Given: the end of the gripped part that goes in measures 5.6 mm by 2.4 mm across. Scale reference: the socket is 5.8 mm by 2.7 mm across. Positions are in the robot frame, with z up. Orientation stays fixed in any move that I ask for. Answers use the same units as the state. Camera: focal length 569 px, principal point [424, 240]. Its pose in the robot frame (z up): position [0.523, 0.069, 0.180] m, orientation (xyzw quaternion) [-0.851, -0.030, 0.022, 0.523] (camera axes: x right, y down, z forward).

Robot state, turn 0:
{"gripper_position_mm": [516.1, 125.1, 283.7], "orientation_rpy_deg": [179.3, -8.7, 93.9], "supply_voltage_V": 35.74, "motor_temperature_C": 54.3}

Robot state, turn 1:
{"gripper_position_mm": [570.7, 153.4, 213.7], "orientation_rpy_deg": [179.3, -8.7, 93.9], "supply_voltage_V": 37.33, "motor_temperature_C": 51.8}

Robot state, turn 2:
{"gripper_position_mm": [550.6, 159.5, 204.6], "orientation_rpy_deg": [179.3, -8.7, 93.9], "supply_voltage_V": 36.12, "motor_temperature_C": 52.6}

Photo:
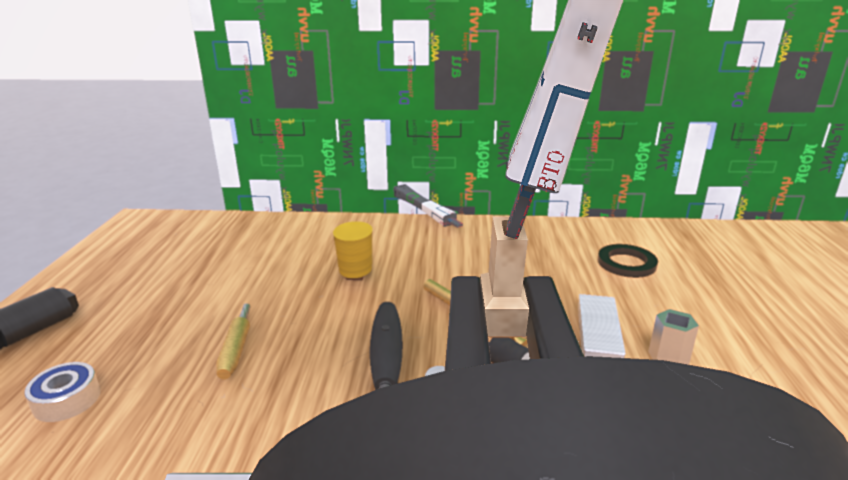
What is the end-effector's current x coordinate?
550.6
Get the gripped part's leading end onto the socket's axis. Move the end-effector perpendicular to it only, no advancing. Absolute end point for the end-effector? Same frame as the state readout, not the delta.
[550.3, 162.3, 204.8]
